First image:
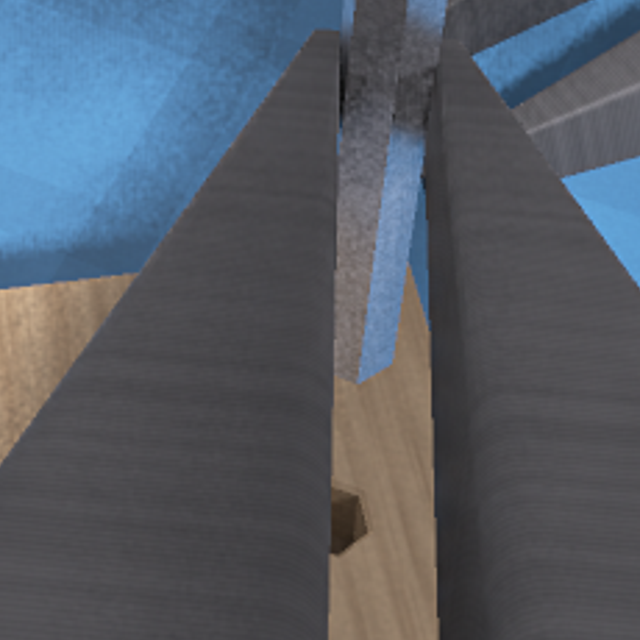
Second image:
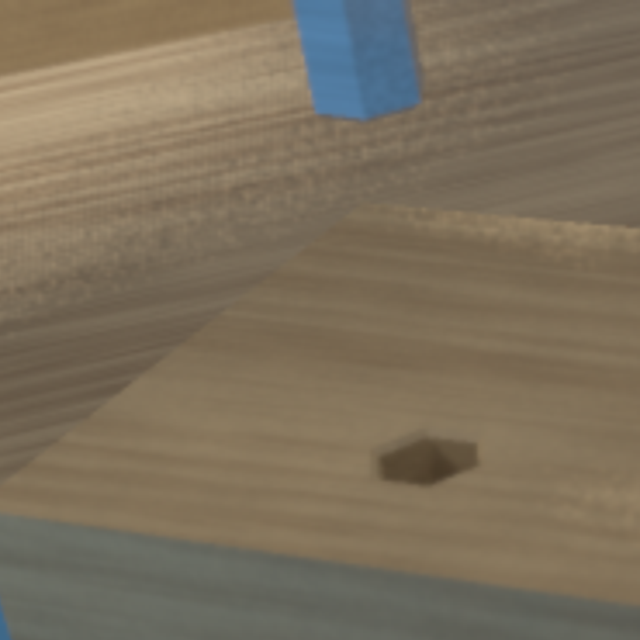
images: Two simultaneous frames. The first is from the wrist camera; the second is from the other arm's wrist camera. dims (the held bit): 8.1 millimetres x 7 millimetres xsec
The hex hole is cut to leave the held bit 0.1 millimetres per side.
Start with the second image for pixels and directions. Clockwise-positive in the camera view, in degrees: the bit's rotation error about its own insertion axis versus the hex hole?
5°
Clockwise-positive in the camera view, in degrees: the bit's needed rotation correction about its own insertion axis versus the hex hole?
-5°
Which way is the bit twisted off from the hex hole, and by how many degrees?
Clockwise, 5°
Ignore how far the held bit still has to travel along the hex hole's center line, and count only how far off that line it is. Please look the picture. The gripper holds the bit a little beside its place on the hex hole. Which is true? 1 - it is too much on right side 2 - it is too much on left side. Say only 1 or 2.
1
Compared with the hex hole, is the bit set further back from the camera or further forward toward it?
Further forward
